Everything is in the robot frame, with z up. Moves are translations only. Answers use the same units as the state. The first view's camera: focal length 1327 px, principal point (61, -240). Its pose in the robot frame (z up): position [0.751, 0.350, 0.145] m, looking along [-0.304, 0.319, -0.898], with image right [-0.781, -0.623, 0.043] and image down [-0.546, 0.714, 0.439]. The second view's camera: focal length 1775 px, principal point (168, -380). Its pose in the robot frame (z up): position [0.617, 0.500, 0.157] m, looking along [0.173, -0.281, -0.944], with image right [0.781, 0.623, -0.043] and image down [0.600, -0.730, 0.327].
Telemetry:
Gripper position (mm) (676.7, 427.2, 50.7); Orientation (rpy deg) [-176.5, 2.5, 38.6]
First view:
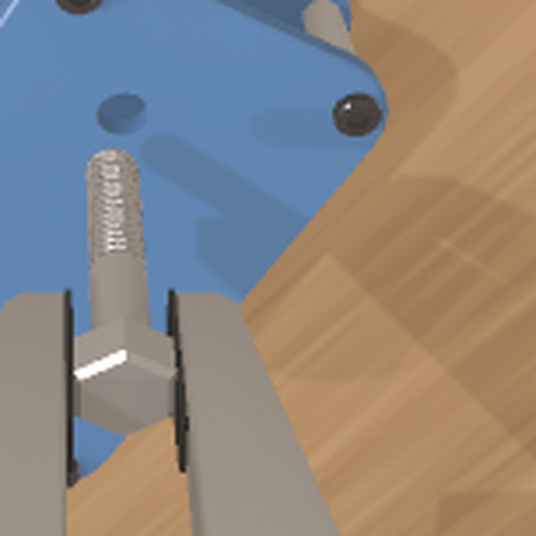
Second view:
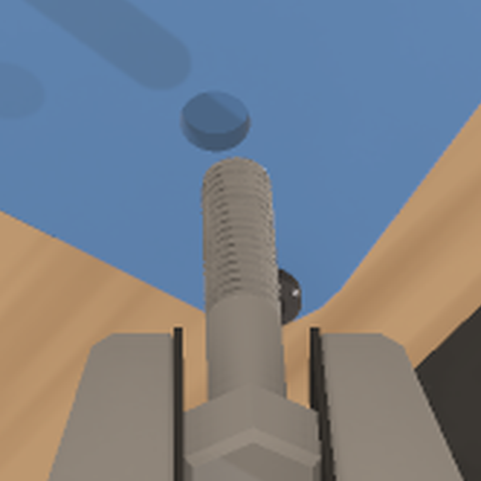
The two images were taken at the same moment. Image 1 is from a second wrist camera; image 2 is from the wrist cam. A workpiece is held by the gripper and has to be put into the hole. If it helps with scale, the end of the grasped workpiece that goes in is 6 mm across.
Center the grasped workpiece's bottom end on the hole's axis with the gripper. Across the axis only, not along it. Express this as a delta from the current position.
(-1.4, -1.3, 0.0)
